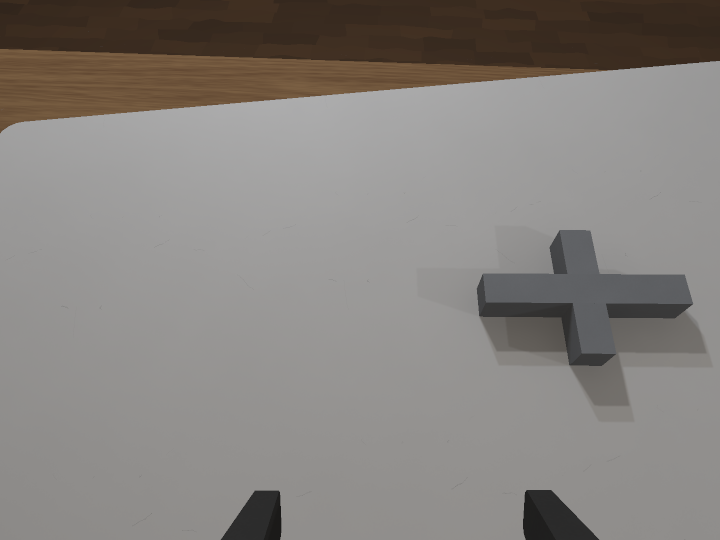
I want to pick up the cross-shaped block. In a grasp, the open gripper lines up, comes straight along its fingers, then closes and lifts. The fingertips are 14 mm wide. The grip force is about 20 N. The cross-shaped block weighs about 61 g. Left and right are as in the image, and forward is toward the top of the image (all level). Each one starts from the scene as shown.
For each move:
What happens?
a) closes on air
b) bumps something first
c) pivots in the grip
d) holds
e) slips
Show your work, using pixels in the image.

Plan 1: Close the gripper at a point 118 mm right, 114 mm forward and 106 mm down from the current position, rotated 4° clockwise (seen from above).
Open fingertips: (533, 296) and (662, 304)
Their height above the table: 28 mm
Way in: clear.
Between the pads: nothing. They close 3 mm short of it.
Answer: a

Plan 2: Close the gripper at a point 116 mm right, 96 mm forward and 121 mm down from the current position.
Open fingertips: (528, 340) and (653, 340)
Their height above the table: 13 mm
Way in: clear.
The fingers overlap it by 13 mm from their tips.
Width at the pads: 18 mm
Once gripped, the pads press on it head-on.
Weight: about 61 g
Center of mass: (580, 296)
The pads can hold that.
Answer: d

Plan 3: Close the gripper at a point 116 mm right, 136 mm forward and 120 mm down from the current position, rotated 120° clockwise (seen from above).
Open fingertips: (557, 324) and (597, 232)
Their height above the table: 14 mm
Way in: clear.
The fingers overlap it by 15 mm from their tips.
Width at the pads: 60 mm
Once gripped, the pads press on it about 20° from head-on.
Weight: about 61 g
Center of mass: (580, 296)
The pads can hold that.
Answer: d

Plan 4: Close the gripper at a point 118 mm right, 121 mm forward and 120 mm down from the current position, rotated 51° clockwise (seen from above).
Open fingertips: (541, 257) and (635, 342)
Their height above the table: 14 mm
Way in: clear.
The fingers overlap it by 14 mm from their tips.
They meet a corner or a slope.
That's too steep for friction to hold.
Answer: e

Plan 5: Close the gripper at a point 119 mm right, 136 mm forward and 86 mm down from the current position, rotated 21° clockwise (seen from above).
Open fingertips: (540, 228) and (671, 267)
Their height above the table: 48 mm
Way in: clear.
Between the pads: nothing. They close 29 mm short of it.
Answer: a
